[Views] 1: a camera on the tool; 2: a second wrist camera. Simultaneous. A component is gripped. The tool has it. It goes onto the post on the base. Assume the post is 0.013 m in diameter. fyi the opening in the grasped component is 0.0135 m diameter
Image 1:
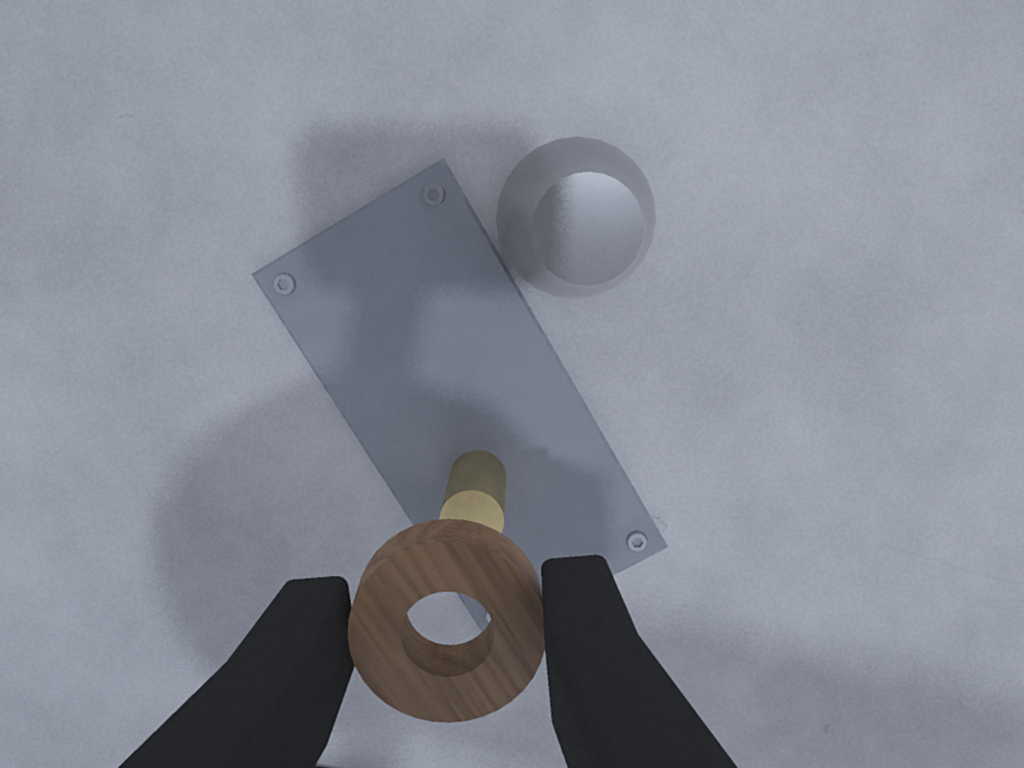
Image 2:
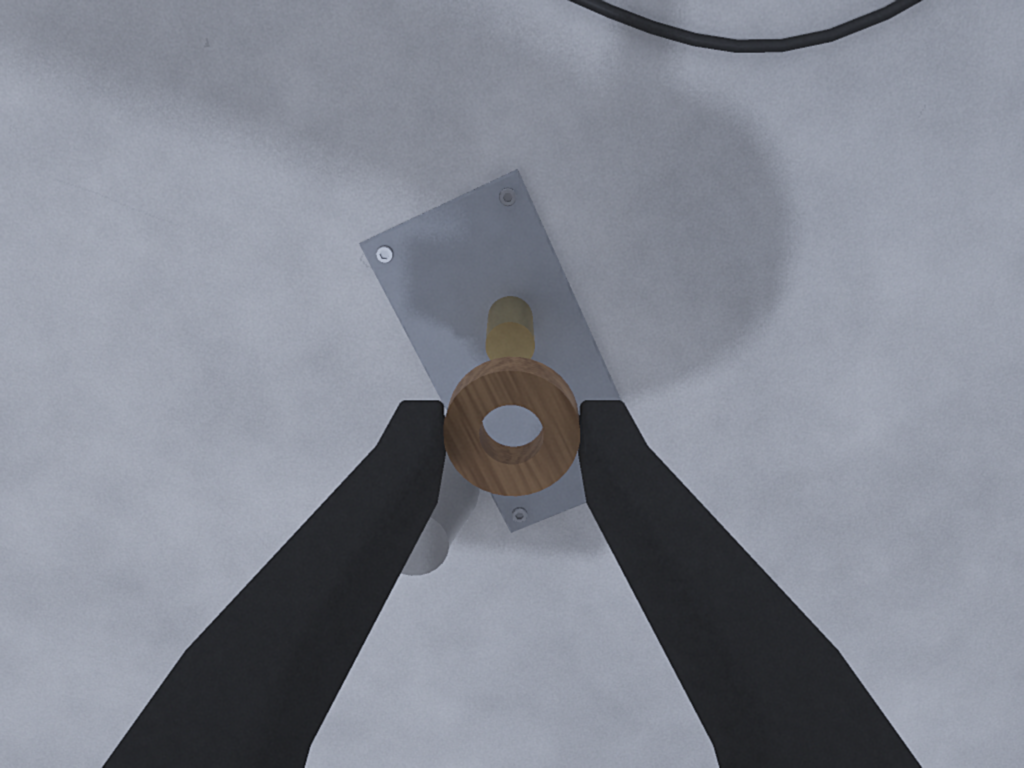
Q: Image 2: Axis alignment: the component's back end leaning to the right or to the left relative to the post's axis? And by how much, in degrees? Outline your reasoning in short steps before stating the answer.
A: Leading end at (513, 418)
10 mm back along its center line: (511, 437)
If it were straight, that would be at (513, 436)
The difference has a component of 2.0 px to the left
At about 4.82 px/mm, that's 2.0 / 4.82 = 0.4 mm
Its back end leans asin(0.4 / 10) = 2° that way, so its leading end points to the right
Final answer: 2° left
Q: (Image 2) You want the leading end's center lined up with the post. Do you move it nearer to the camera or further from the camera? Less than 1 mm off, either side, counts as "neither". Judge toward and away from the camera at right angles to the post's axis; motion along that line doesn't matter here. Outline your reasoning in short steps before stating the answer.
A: Image 2: leading end at (513, 418), post at (510, 345)
Image 1: leading end at (450, 605), post at (471, 520)
Let g be the gap along the axis, d the offset away from image 2's camera, and s the offset to the right in image 2
s ≈ 0.7 mm
In image 2 it looks 15.7 mm out along the axis: 0.31 g + 0.95 d = 15.7
In image 1 it looks 13.1 mm out along the axis: 0.38 g - 0.9 d + 0.22 s = 13.1
Solving: g = 41.3 mm, d = 3.1 mm
Final answer: Nearer
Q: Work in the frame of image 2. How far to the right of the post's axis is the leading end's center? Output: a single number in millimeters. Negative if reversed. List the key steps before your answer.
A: Leading end at (513, 418), post at (510, 345)
Gap along the axis ≈ 41.1 mm
Pushed straight on, it lands at (512, 357)
Its miss has a component of 2.8 px to the right
Scale that way ≈ 3.83 px/mm
Offset = 2.8 / 3.83 = 0.7 mm
Final answer: 0.7
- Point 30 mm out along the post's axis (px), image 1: (461, 590)
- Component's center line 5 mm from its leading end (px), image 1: (448, 621)
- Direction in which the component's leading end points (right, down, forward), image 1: [-0.03, -0.23, 0.97]
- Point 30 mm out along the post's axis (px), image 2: (509, 386)
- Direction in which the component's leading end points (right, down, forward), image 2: [0.04, -0.35, 0.93]
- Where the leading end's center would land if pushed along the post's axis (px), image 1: (466, 506)
